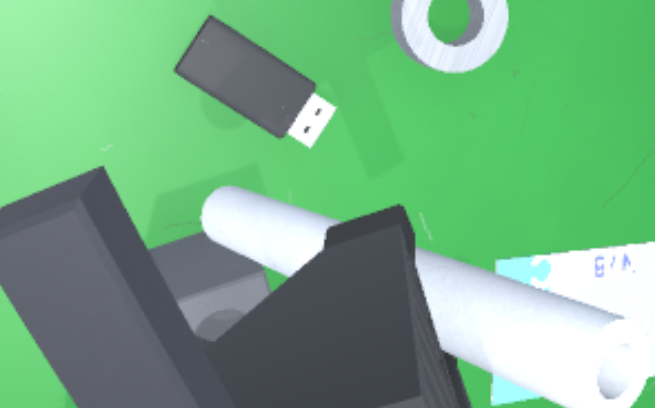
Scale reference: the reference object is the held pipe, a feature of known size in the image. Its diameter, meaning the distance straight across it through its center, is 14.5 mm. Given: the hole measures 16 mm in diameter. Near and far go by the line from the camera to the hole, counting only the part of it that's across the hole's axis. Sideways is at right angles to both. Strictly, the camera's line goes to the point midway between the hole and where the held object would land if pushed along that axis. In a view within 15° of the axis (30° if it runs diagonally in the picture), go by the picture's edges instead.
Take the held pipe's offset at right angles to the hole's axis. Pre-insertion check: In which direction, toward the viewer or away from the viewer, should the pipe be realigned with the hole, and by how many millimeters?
Away from the viewer, 31.2 mm
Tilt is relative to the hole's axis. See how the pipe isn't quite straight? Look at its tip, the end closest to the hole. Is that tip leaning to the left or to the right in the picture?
Left
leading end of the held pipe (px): [228, 215]
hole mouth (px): [227, 342]
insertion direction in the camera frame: [-0.28, -0.27, 0.92]
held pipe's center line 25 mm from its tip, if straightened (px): [245, 243]
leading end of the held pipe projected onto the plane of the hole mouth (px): [227, 213]
